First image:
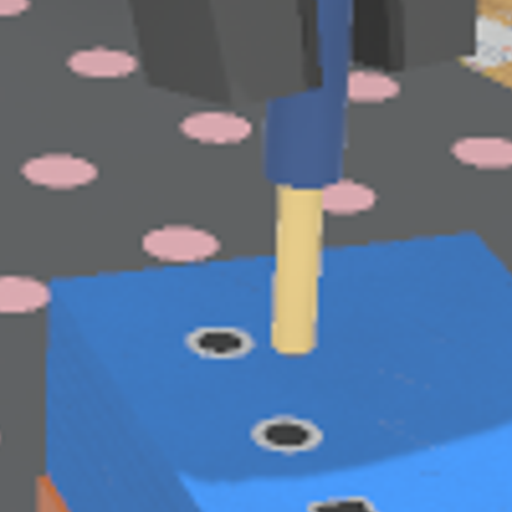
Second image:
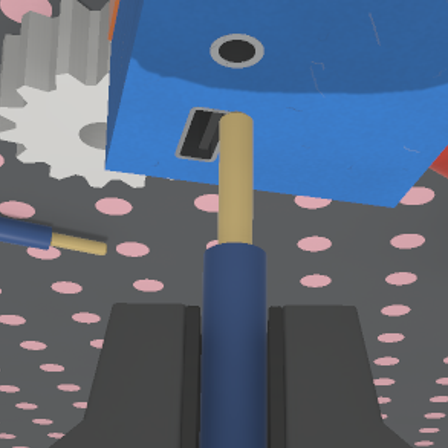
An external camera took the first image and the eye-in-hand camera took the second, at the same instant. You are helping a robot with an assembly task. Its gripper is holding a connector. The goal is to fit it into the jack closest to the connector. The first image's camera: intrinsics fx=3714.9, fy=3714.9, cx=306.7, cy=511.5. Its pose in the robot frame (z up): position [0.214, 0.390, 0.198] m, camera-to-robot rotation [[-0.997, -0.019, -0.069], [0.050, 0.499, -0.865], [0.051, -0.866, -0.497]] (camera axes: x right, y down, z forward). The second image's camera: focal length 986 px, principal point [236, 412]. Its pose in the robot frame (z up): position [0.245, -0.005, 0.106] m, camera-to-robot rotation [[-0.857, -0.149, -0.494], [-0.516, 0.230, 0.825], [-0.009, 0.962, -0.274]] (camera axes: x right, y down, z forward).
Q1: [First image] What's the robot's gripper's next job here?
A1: It's lined up and straight, so guide it straight in.
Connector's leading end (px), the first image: [292, 349]
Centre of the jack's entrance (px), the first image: [286, 435]
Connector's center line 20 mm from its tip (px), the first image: [303, 152]
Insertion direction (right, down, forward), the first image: [-0.05, 0.87, 0.50]
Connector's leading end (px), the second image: [236, 117]
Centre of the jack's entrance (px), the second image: [237, 51]
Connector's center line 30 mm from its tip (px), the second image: [234, 355]
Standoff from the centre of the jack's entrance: 9.1 mm
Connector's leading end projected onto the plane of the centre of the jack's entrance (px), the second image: [237, 52]
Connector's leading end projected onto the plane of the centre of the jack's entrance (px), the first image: [288, 435]
